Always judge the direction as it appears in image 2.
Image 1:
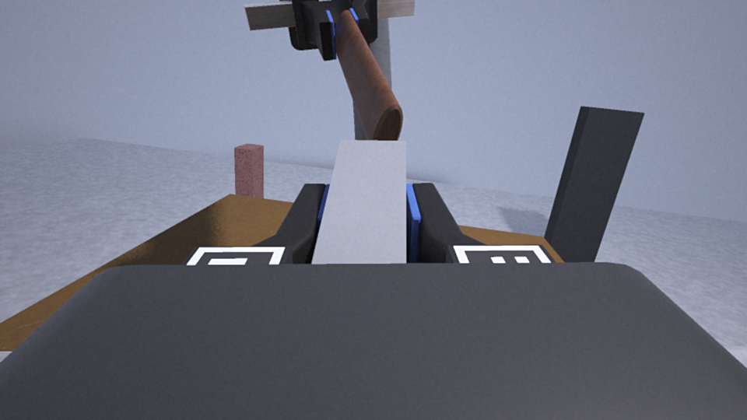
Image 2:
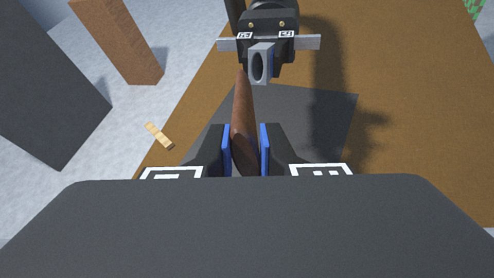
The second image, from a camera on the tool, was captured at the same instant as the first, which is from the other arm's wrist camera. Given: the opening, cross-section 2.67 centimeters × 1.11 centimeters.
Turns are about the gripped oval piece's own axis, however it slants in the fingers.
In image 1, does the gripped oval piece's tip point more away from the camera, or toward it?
toward
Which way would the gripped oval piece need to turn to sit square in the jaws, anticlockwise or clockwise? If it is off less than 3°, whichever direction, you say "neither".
clockwise
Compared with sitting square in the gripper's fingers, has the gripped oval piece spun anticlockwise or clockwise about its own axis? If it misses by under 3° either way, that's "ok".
anticlockwise
